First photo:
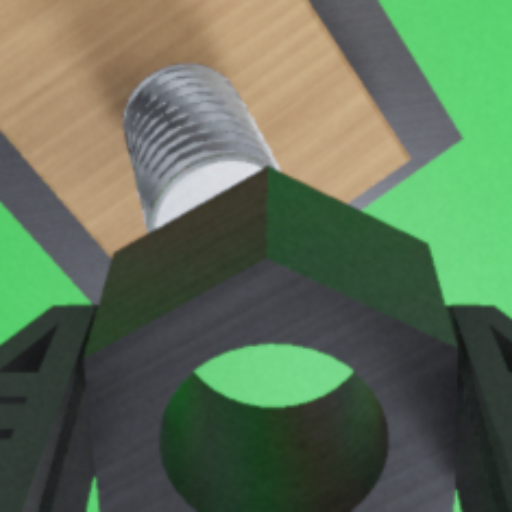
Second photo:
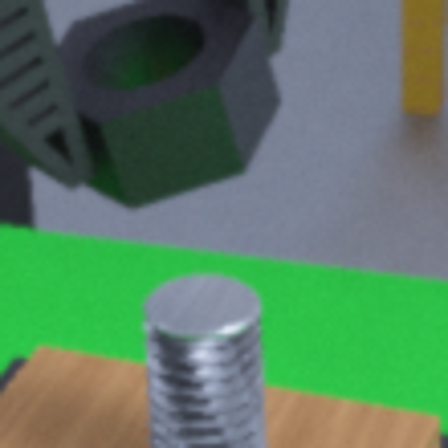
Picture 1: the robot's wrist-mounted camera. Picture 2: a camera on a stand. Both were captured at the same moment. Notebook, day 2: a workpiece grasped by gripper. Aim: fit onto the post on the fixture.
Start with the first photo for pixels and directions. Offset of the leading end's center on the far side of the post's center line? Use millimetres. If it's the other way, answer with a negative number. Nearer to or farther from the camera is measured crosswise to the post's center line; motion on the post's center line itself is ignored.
-5
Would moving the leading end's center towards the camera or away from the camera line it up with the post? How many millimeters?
5 mm away
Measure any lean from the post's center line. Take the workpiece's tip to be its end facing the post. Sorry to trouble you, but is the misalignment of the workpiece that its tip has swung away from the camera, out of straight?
Yes
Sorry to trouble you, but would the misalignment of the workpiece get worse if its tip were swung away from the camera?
Yes
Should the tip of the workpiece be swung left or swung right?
It should be swung left.
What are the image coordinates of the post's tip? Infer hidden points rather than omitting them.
(223, 223)
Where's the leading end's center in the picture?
(273, 324)
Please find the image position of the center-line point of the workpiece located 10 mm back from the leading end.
(273, 389)
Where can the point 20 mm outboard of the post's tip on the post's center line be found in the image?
(260, 316)
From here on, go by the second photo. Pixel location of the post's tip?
(201, 302)
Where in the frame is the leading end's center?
(172, 138)
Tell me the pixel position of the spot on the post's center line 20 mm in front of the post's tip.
(196, 195)
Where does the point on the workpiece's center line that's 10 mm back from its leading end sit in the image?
(155, 88)
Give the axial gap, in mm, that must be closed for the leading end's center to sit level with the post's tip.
28 mm
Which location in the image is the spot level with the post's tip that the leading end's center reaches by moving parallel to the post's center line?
(180, 291)
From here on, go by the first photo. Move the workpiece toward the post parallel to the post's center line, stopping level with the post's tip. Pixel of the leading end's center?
(218, 189)
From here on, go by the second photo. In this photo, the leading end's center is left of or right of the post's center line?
left
